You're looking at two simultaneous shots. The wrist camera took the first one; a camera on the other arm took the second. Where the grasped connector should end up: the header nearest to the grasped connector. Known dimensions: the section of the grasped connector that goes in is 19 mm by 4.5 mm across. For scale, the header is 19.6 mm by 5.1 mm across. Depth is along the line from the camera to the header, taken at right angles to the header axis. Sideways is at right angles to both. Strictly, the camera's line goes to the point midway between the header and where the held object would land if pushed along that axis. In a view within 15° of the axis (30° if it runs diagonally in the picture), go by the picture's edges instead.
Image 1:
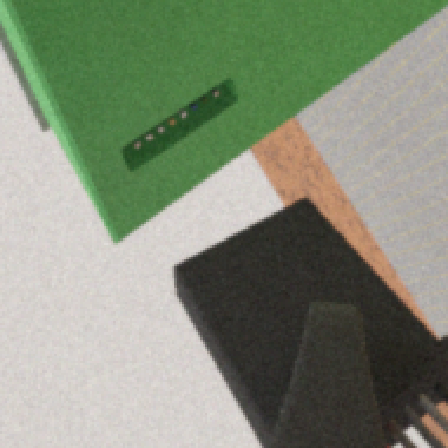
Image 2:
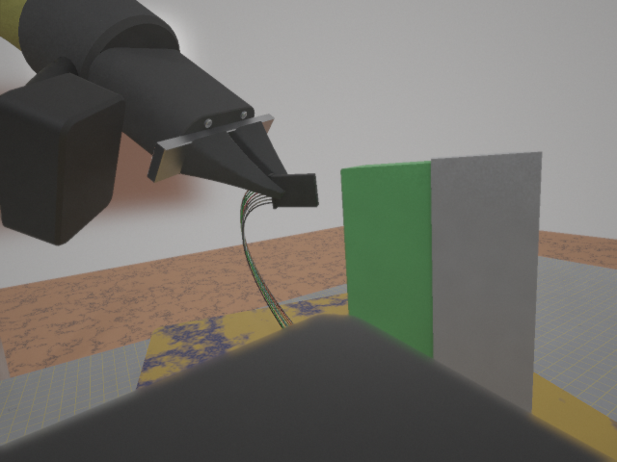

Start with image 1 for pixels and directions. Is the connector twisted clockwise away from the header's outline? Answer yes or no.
Yes

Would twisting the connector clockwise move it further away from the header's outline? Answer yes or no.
Yes

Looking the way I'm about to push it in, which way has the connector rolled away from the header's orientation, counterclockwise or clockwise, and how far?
Clockwise, 13°.

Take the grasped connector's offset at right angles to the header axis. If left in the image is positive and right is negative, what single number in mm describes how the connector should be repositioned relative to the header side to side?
-3 mm

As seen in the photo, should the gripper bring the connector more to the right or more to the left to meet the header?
It should bring it more to the right.

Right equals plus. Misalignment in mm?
-3 mm
